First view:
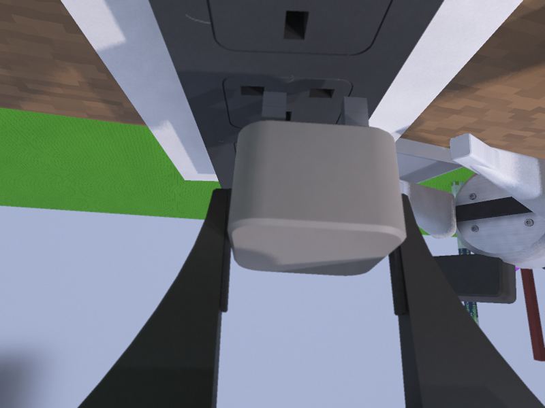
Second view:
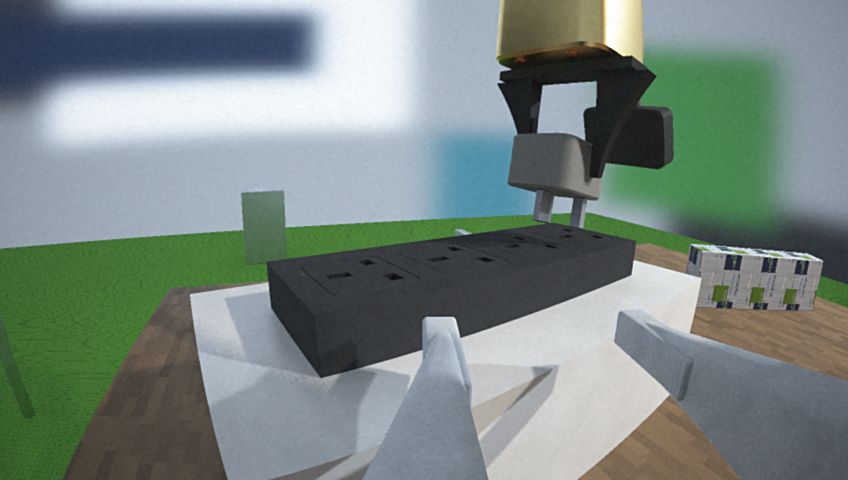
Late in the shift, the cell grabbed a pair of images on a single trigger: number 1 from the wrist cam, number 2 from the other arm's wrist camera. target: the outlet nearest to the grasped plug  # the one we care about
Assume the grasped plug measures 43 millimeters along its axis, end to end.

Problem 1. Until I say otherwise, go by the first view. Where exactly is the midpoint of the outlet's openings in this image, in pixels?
x=285, y=107

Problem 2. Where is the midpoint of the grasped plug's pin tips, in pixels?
x=309, y=120

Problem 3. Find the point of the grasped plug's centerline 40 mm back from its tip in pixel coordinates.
x=308, y=245

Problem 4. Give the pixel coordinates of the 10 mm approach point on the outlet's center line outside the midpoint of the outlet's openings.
x=284, y=133

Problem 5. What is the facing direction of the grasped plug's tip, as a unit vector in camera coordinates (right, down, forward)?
[0.05, -0.90, 0.42]

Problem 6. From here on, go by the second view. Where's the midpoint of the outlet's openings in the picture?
x=522, y=244

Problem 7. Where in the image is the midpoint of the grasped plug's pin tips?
x=548, y=223

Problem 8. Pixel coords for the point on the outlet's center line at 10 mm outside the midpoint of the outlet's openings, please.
x=523, y=225

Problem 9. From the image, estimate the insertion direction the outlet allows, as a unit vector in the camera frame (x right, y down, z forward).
[-0.01, 0.98, 0.22]

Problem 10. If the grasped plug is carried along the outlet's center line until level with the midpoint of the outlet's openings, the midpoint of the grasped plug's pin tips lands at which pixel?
x=547, y=244

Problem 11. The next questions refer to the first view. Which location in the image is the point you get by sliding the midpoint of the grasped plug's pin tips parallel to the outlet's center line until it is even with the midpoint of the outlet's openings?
x=309, y=87

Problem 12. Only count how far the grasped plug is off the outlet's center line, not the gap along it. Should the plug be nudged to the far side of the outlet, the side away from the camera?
Yes

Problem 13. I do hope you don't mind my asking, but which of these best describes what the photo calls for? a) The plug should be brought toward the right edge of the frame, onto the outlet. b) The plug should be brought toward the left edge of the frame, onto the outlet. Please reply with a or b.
b

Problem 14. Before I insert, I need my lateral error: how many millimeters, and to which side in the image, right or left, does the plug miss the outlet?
8 mm, right

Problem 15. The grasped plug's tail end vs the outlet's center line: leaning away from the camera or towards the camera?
towards

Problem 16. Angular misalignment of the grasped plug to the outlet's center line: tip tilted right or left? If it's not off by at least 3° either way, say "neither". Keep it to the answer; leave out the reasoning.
neither

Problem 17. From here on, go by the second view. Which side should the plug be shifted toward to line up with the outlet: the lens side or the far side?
the lens side

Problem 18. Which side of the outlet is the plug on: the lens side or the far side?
the far side
